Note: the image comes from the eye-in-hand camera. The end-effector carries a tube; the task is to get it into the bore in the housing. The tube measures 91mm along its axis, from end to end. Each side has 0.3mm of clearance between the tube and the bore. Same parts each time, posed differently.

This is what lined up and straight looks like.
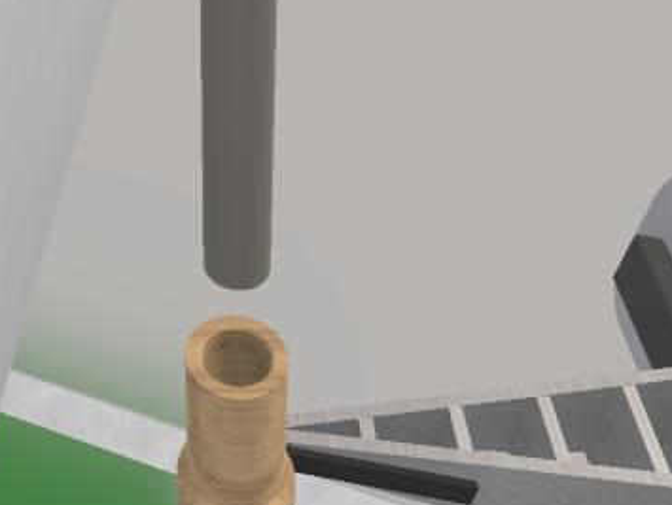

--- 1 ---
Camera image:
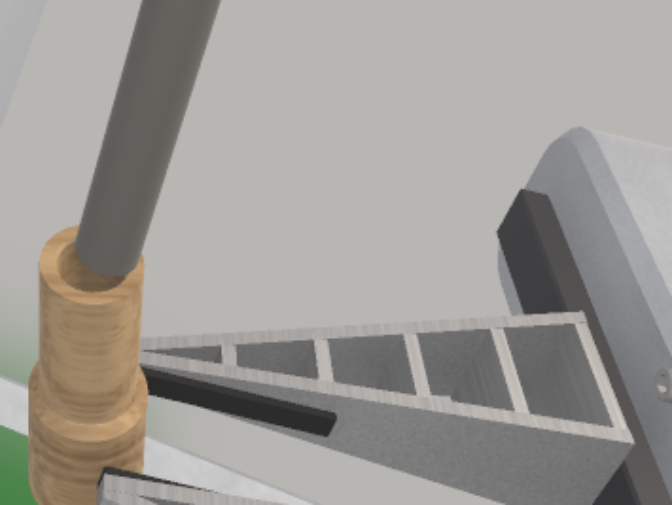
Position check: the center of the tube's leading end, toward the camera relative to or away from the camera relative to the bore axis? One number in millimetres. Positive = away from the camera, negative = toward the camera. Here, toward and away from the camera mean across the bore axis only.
-0.2
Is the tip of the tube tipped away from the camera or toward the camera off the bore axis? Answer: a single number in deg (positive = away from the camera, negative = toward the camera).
0
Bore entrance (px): x=91, y=262
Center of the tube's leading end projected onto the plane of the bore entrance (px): x=106, y=265

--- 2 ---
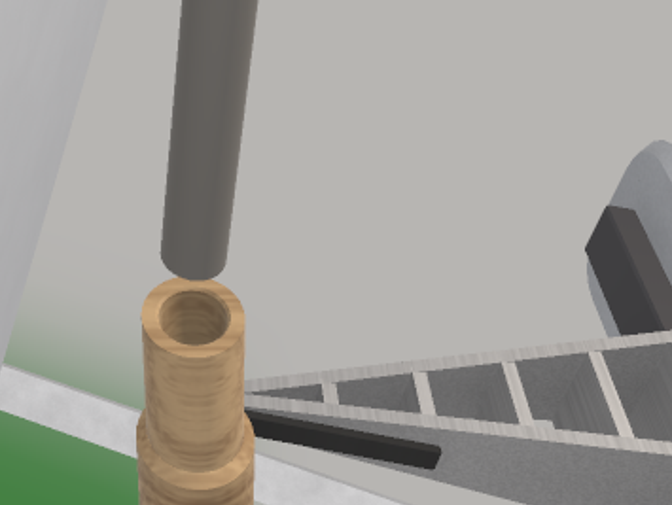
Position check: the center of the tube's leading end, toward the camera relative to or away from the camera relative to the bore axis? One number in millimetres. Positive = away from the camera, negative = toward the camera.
0.1
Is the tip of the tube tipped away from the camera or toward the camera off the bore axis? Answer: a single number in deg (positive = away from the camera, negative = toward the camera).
1
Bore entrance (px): x=192, y=315
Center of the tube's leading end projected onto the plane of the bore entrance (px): x=194, y=314

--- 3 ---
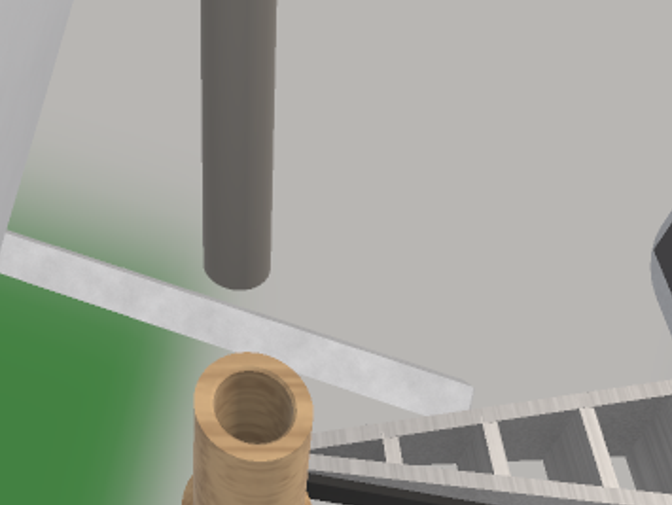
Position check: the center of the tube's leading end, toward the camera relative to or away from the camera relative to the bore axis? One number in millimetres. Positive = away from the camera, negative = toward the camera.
17.9
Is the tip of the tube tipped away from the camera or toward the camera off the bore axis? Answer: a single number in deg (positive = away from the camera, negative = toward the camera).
-6
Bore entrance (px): x=253, y=404
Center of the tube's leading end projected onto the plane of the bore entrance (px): x=236, y=273
